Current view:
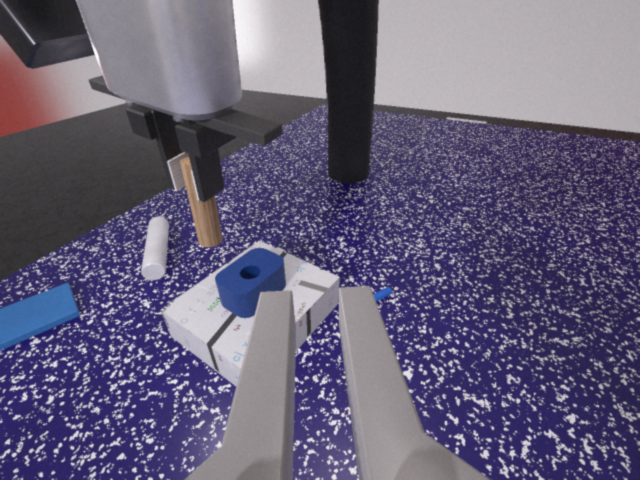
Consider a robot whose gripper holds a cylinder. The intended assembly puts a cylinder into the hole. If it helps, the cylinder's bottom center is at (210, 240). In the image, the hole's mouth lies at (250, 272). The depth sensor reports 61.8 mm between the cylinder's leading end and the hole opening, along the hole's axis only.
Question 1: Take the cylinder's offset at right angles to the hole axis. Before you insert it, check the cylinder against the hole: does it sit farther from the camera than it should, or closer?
Closer

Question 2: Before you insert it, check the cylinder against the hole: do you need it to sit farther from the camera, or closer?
Farther

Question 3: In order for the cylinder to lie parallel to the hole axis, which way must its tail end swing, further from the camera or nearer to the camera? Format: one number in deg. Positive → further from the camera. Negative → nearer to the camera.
-2

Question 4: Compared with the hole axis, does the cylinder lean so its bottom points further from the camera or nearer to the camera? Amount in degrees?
2° nearer
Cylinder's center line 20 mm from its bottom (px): (206, 216)
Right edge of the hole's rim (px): (260, 270)
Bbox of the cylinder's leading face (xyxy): [198, 234, 222, 247]
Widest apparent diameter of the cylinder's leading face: 24 px
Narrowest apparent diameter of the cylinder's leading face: 12 px
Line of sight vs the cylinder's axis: 58°
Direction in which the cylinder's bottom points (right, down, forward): [-0.01, 0.83, 0.56]
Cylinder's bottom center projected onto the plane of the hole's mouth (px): (225, 300)
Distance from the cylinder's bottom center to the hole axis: 38 mm
